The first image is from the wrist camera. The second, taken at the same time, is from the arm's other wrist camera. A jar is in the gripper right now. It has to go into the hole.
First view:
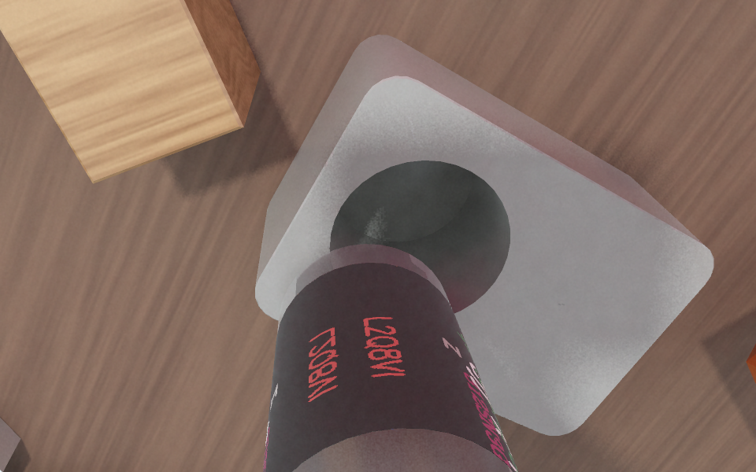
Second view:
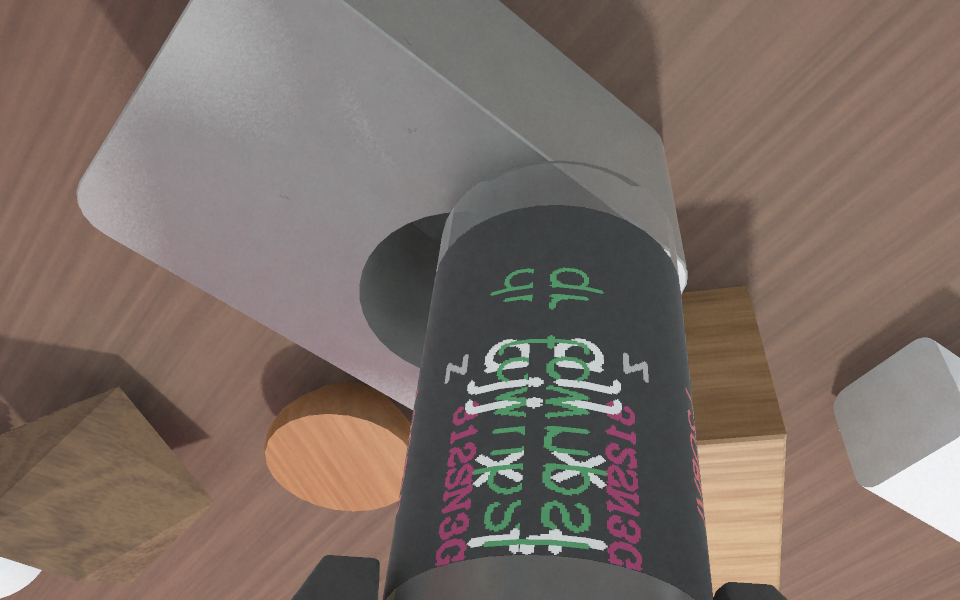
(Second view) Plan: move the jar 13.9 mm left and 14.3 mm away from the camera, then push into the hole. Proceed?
Not yet. Swing the jar's rear end 5.6° towards the camera, pivoting on its leading end. Then make that move, and slide it straight in.
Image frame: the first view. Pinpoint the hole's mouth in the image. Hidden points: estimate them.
(420, 245)
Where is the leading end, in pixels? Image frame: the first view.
(364, 319)
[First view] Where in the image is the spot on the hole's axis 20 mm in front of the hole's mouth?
(435, 297)
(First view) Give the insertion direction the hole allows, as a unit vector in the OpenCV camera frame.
[-0.08, -0.45, 0.89]
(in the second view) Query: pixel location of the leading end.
(557, 244)
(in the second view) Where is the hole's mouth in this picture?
(468, 302)
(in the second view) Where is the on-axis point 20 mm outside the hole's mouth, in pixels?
(459, 388)
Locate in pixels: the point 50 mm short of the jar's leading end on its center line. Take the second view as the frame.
(548, 535)
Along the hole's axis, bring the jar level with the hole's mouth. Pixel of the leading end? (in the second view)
(557, 238)
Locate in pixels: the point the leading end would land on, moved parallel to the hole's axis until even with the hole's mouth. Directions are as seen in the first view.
(364, 314)
